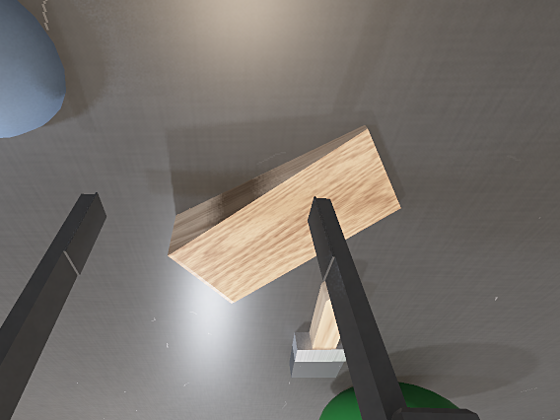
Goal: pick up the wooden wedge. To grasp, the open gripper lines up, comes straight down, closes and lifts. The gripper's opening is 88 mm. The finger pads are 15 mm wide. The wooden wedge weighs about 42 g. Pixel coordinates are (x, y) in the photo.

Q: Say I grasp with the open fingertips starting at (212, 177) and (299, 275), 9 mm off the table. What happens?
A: It's held firmly, and lifts cleanly.
